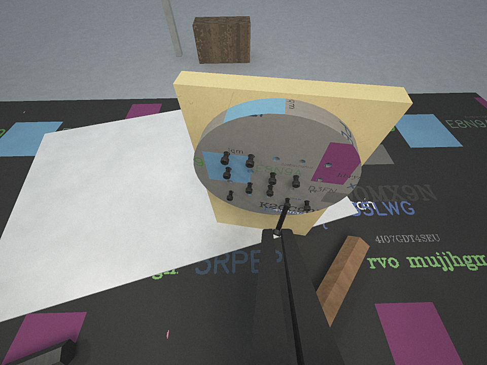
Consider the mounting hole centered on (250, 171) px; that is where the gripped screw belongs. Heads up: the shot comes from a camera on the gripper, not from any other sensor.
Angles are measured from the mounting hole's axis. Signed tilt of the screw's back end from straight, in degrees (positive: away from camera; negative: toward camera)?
+13°
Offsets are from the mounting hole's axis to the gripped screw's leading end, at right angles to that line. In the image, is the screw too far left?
No
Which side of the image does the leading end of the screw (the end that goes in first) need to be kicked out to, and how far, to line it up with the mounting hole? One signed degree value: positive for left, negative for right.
16°
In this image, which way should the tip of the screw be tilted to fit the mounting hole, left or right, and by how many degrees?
Left, 16 degrees
